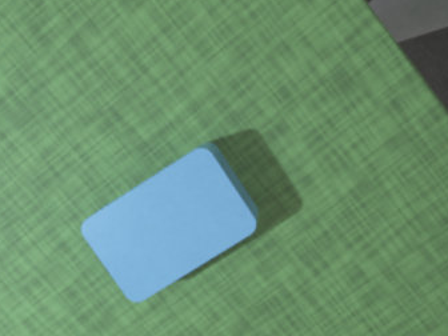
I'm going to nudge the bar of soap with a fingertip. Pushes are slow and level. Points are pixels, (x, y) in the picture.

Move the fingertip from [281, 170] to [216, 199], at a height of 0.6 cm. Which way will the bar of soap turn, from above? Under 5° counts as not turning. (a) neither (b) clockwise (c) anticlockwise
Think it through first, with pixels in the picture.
In the picture, it goes mostly left.
The center of mass is at [173, 220].
The push's line passes through the center of mass.
Pushing left, through the center of mass, slides it with almost no turn.
Answer: a
